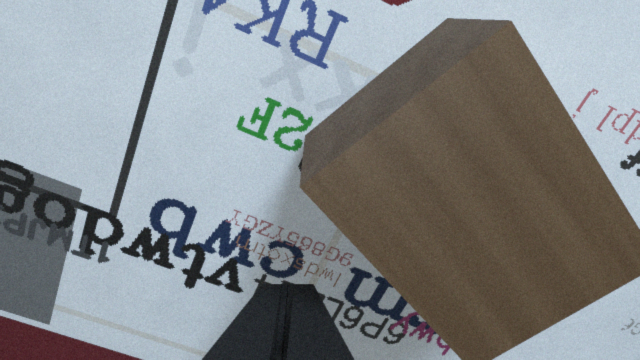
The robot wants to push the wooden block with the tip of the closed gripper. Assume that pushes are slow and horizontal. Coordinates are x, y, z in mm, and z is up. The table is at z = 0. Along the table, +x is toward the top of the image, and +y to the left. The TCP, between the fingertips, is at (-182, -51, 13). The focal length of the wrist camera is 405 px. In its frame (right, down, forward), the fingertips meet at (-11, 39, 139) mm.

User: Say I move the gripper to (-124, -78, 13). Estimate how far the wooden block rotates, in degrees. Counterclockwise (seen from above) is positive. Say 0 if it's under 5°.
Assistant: -37

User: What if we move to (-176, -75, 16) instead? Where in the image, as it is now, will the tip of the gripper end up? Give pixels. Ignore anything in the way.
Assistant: (358, 286)

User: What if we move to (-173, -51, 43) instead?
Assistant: (280, 340)
